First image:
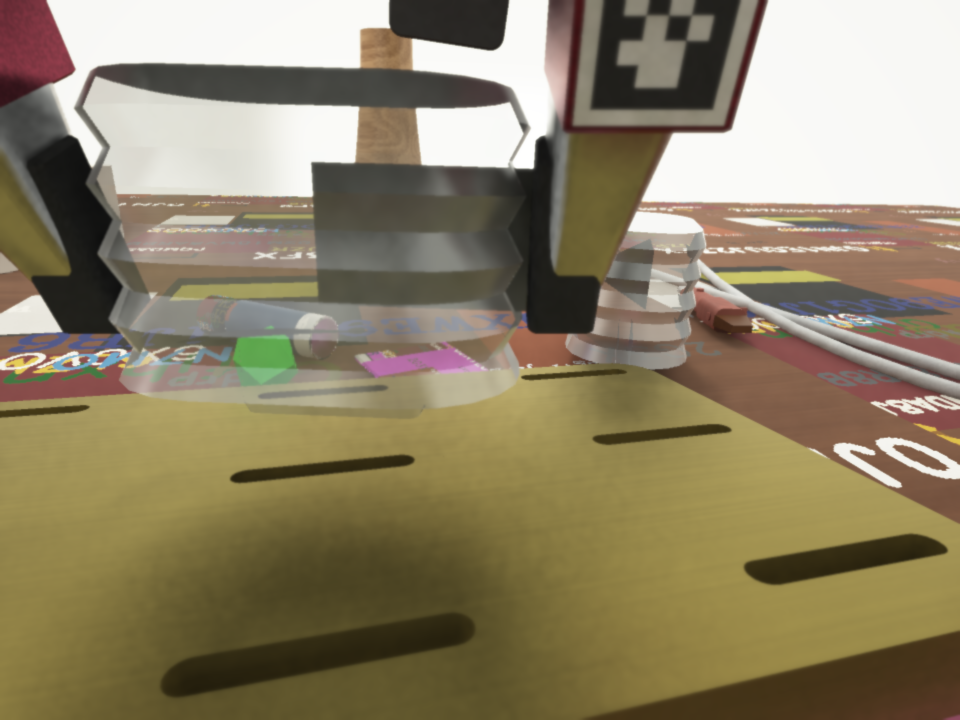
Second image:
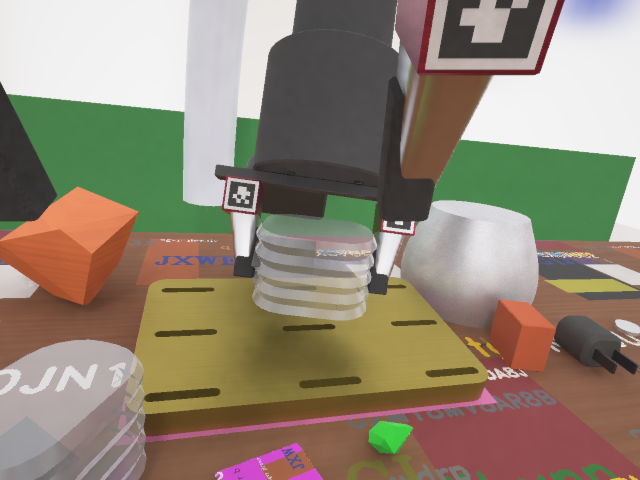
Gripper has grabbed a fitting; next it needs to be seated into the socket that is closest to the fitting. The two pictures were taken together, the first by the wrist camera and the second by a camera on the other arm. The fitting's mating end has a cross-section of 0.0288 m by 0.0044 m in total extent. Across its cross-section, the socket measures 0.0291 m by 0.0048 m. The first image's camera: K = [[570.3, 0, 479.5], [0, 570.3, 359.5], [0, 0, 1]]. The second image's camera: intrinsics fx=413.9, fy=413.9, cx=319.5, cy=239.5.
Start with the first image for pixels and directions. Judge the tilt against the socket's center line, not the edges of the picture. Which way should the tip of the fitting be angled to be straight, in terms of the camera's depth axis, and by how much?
Toward the camera, 2°
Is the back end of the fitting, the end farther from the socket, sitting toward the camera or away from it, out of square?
Toward the camera
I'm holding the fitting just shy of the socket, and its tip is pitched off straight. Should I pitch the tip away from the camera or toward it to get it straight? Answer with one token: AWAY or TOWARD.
TOWARD
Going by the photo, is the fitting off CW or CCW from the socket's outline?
It's off 17° CW.
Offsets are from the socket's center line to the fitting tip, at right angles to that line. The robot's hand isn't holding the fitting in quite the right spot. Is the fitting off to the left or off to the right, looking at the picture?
It's off to the right.
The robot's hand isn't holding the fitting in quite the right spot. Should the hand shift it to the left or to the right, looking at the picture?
It should shift it to the left.
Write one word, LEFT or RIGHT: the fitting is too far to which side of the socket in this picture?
RIGHT
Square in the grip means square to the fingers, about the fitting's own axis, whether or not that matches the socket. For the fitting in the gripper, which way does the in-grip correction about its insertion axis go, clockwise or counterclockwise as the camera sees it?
counterclockwise
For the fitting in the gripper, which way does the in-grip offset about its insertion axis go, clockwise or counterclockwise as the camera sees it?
clockwise
